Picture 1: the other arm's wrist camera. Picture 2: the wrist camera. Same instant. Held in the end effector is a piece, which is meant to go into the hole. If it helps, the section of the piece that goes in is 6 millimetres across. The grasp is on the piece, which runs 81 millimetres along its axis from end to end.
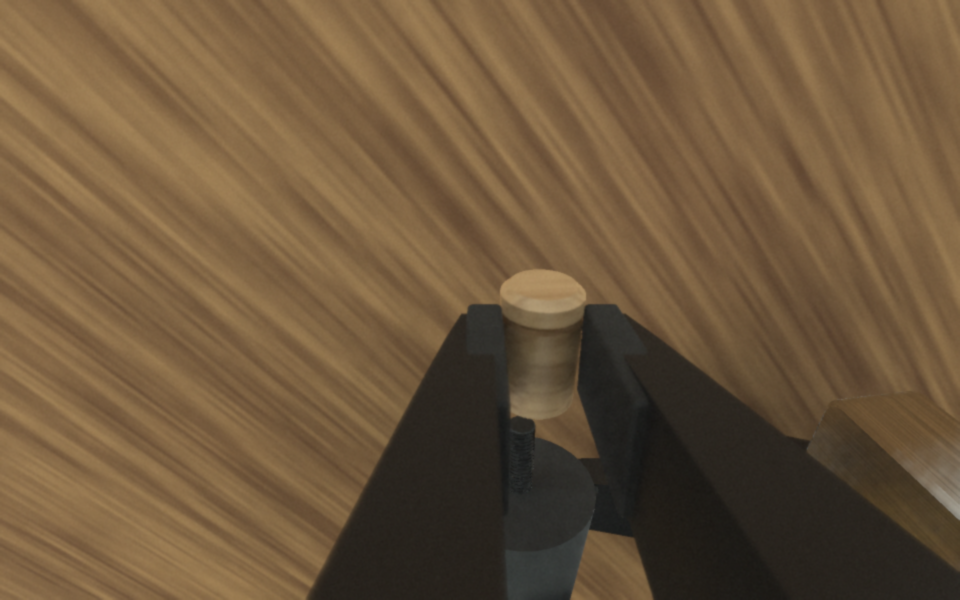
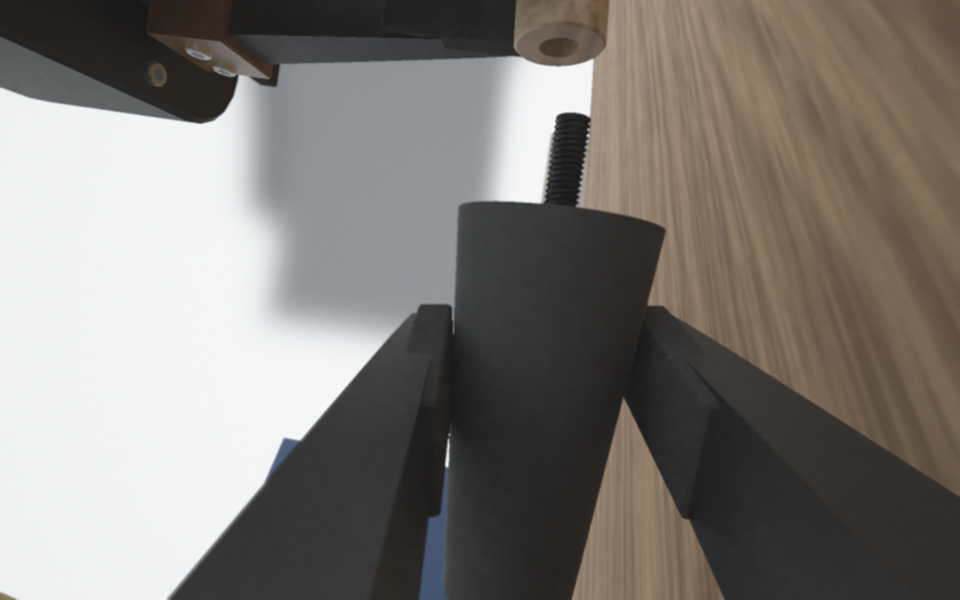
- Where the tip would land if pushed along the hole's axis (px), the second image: (577, 53)
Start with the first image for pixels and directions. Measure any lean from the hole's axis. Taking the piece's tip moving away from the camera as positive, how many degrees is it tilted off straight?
4°
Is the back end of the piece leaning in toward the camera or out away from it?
toward
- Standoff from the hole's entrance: 10.4 mm
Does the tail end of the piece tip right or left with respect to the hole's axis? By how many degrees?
Right, 1°
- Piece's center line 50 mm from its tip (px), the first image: (515, 582)
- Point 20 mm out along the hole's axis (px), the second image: (551, 174)
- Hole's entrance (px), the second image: (559, 48)
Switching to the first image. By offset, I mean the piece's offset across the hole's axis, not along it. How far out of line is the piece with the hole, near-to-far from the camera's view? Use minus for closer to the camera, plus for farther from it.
+2.8 mm
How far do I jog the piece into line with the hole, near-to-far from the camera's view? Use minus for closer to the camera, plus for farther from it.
-2.8 mm
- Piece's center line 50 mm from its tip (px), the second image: (530, 415)
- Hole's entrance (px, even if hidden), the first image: (534, 394)
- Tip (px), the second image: (573, 117)
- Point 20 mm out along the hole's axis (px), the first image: (528, 467)
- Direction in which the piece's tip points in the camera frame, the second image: [0.13, -0.99, -0.05]
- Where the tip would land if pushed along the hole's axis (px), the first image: (524, 384)
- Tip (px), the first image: (521, 423)
